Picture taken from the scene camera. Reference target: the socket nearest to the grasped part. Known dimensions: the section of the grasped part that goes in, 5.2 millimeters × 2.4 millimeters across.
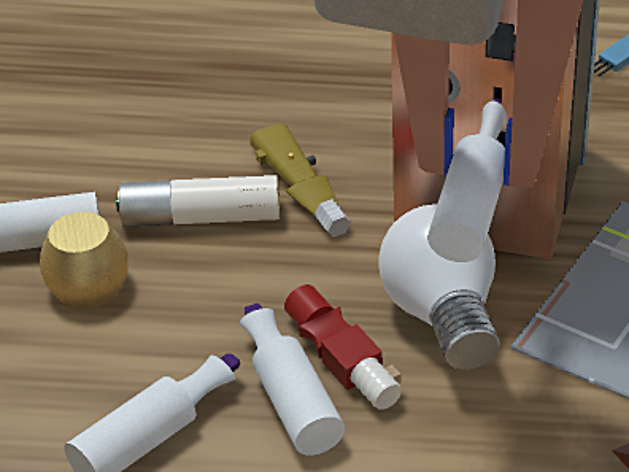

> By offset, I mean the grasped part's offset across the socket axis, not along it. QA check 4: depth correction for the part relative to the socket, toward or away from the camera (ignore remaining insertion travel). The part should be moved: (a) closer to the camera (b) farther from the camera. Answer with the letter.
b
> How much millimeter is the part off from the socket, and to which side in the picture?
0.9 mm to the right
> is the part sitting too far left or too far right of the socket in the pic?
too far right
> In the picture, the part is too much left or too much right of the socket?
Too much right
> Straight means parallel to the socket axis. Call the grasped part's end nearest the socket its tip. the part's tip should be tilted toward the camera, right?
no
